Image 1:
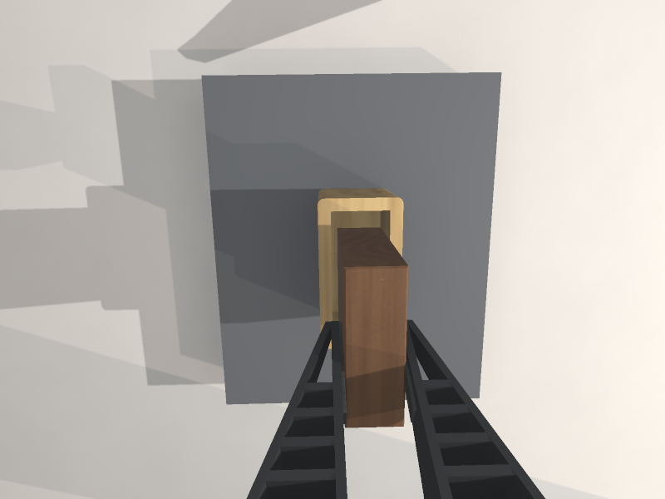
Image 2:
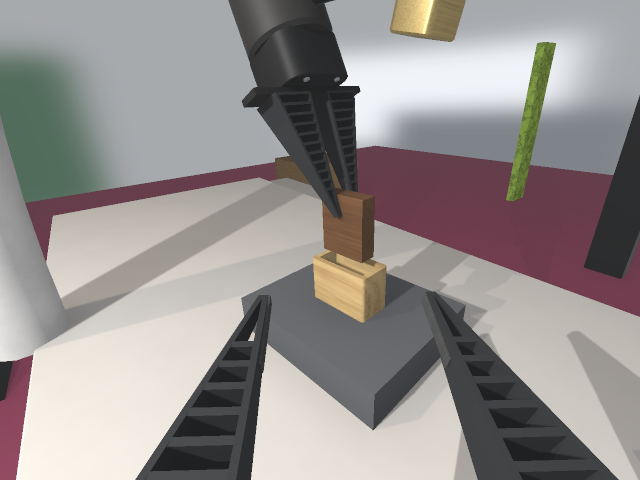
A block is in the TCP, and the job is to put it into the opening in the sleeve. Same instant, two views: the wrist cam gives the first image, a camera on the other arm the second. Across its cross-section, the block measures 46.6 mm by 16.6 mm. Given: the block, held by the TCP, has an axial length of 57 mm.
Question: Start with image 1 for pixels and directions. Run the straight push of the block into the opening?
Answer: Yes. It's lined up and straight, so guide it straight in.

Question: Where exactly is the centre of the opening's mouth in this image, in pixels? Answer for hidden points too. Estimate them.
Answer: (360, 276)

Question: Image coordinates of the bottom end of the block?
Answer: (358, 285)

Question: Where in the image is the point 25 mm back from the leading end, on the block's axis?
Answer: (364, 308)

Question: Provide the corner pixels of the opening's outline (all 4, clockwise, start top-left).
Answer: (330, 211), (390, 210), (388, 336), (332, 337)

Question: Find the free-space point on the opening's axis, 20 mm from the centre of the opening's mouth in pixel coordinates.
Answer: (365, 291)

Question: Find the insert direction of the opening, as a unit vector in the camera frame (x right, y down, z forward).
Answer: [-0.02, -0.22, 0.98]

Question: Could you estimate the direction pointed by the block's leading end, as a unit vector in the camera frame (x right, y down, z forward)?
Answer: [-0.02, -0.23, 0.97]

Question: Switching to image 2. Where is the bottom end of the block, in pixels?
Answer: (347, 252)

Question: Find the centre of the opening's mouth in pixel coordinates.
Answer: (348, 261)

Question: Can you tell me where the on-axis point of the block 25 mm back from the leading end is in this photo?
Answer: (347, 227)

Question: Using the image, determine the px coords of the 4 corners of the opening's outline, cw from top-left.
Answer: (319, 256), (336, 248), (379, 265), (362, 275)

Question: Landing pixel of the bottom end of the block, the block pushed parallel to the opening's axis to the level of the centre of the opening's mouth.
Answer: (348, 260)

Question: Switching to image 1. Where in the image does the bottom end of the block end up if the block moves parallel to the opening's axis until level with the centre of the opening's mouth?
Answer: (357, 280)

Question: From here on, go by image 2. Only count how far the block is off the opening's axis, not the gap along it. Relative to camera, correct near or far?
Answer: Near

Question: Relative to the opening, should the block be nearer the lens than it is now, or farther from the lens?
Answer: Nearer
